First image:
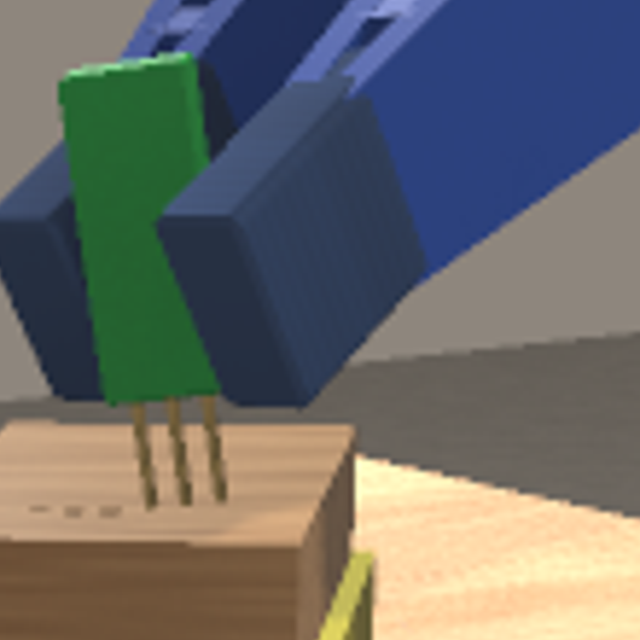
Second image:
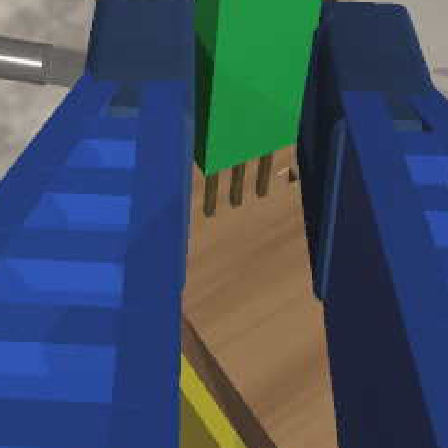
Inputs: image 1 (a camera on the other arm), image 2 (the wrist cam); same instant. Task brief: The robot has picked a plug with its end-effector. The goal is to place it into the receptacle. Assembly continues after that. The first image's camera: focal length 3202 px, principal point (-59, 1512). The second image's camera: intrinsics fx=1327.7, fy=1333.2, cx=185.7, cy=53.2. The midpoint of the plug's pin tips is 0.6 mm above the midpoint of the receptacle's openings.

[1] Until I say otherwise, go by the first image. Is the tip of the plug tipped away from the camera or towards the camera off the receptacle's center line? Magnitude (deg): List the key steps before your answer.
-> If it were straight, the plug would be seen about 80° from end-on
It's seen about 76° from end-on
Its top leans 80 - 76 = 4° towards the camera, so its tip points away from the camera
Answer: away, 4°
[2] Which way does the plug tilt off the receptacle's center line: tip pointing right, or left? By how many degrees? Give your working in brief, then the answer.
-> Tip at (186, 505)
20 mm back along its center line: (145, 208)
If it were straight, that would be at (191, 201)
The difference has a component of 46.3 px left
At about 14.78 px/mm, that's 46.3 / 14.78 = 3.1 mm
Its top leans asin(3.1 / 20) = 9° that way, so its tip points right
Answer: right, 9°
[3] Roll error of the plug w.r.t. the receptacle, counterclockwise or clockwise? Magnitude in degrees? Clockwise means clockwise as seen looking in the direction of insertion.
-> clockwise, 7°
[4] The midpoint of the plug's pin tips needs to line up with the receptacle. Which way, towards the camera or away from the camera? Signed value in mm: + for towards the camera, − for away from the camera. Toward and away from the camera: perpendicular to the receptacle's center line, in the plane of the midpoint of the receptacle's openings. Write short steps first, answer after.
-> The first image: tip at (186, 505), receptacle at (74, 511)
The second image: tip at (235, 203), receptacle at (311, 161)
Let g be the gap along the axis, d the offset away from the first image's camera, and s the offset to the right in the first image
s ≈ 8.0 mm
In the first image it looks 0.3 mm out along the axis: 0.98 g + 0.17 d = 0.3
In the second image it looks -6.1 mm across the axis (right is positive): 0.76 d - 0.65 s = -6.1
Solving: g = 0.5 mm, d = -1.2 mm
Answer: -1.2
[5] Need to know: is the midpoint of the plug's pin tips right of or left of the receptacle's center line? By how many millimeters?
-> right, 8.0 mm
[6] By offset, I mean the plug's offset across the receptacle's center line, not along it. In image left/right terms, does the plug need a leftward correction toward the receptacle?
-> Yes
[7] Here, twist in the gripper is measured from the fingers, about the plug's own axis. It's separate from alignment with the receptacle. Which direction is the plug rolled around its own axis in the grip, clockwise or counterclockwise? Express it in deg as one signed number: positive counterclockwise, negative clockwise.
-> 28
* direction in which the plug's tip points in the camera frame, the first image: [0.18, 0.84, 0.51]
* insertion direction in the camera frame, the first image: [0.02, 0.89, 0.46]
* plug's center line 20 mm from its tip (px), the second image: (254, 40)
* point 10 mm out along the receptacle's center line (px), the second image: (317, 100)
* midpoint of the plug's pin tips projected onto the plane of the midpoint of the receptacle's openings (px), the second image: (235, 206)
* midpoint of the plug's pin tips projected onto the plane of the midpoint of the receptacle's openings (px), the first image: (186, 513)
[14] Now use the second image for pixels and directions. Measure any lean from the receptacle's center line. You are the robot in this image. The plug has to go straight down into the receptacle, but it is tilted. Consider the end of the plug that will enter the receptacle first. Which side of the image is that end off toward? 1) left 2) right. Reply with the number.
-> 1
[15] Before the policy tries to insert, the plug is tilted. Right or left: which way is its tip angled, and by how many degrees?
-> Left, 3 degrees
